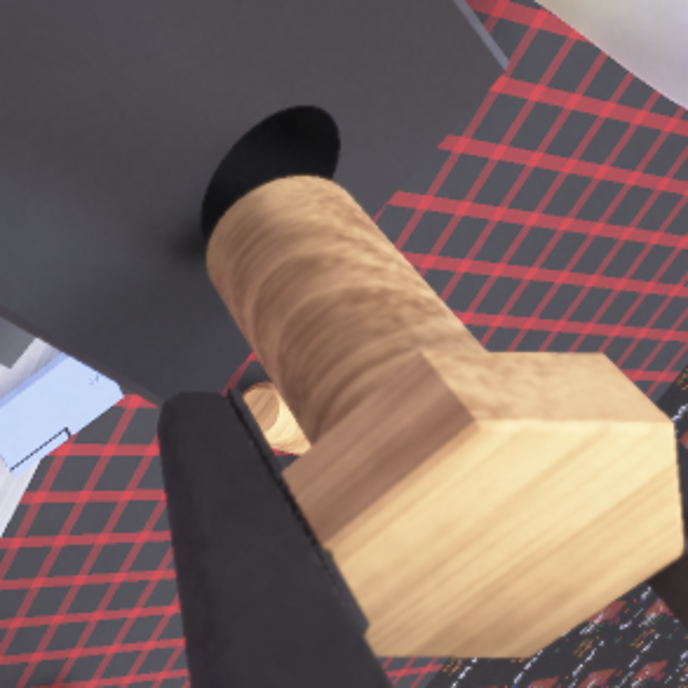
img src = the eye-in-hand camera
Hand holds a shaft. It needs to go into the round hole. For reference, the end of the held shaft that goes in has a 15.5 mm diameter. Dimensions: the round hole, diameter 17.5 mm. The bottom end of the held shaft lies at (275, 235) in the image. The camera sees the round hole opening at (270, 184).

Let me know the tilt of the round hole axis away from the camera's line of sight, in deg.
52.2
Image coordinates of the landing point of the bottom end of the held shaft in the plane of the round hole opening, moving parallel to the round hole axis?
(255, 221)
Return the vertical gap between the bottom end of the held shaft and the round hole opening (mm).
3.2
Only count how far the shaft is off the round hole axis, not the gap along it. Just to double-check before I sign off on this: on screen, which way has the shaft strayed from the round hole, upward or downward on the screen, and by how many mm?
Downward, 3.9 mm
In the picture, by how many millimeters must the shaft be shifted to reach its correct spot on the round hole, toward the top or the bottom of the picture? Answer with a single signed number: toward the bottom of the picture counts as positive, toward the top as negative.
-3.9 mm
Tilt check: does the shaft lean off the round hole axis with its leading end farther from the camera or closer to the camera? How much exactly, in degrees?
19.1 deg farther
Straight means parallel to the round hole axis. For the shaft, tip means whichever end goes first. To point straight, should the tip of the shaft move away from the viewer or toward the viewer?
toward
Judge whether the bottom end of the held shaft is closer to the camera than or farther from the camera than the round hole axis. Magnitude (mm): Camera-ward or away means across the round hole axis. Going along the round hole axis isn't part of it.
1.8 mm farther
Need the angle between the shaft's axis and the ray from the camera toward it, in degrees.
36.2
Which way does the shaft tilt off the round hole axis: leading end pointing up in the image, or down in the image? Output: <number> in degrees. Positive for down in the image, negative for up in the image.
-10.5
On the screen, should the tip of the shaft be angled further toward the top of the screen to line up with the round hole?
No
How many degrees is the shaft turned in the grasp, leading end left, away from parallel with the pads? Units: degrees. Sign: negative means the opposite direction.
0.0
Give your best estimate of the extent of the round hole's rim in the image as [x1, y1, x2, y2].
[200, 105, 339, 257]
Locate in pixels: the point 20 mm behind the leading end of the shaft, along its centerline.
(350, 338)
